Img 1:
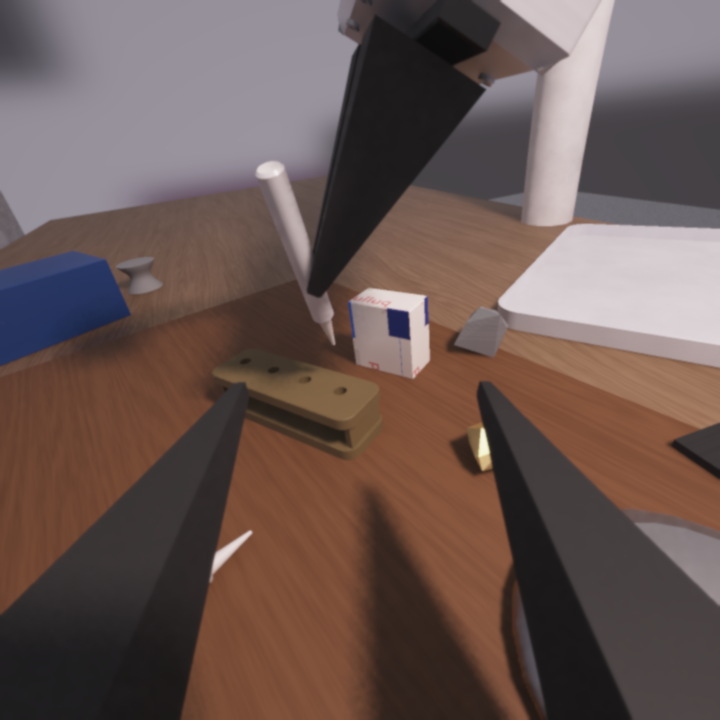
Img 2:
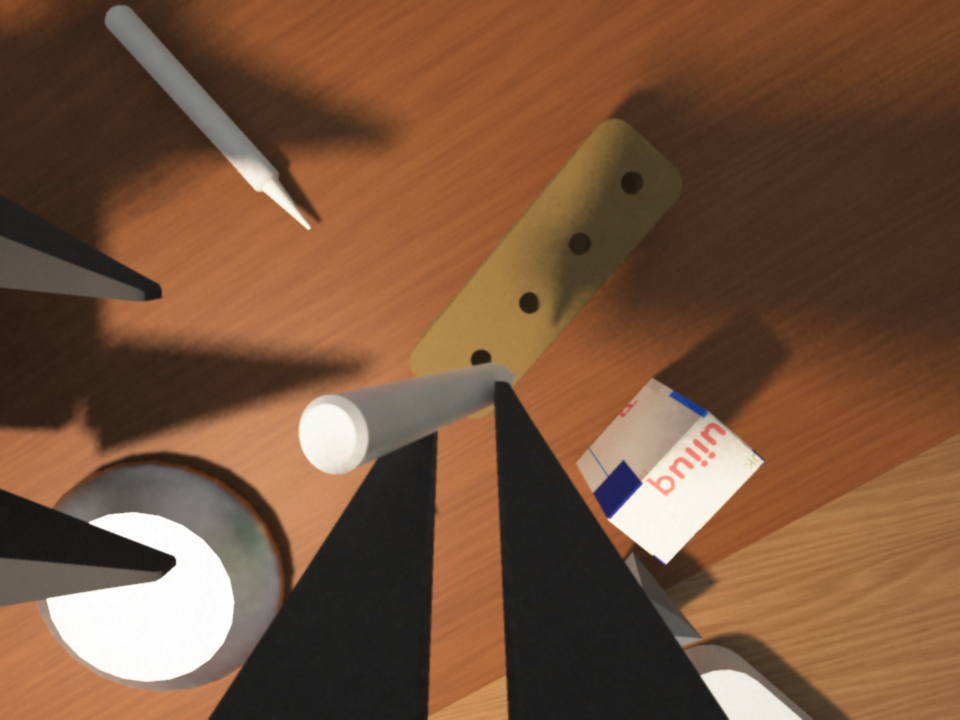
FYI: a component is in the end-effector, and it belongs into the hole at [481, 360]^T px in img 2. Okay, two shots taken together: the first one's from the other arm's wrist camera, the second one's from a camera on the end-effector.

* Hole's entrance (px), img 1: (340, 390)
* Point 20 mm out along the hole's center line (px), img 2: (483, 372)
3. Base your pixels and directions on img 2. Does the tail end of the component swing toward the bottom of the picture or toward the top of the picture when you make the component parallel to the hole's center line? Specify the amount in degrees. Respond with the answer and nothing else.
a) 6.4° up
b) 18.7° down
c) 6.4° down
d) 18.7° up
c
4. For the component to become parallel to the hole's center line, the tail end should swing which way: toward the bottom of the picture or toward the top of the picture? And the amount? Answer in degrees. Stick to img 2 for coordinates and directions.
Down, 6.4°
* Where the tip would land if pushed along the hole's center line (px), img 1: (340, 381)
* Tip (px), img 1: (333, 344)
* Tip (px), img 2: (514, 375)
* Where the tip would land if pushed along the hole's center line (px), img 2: (508, 361)
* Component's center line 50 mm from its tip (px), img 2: (443, 398)
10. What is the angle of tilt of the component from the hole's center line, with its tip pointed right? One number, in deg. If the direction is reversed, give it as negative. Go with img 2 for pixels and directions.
19.8
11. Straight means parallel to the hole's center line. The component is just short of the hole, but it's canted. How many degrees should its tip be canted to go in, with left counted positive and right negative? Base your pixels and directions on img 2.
+19.8°
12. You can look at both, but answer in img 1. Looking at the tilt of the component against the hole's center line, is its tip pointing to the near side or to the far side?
Far side
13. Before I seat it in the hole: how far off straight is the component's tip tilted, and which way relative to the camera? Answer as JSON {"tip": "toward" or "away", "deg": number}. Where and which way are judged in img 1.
{"tip": "away", "deg": 19.7}
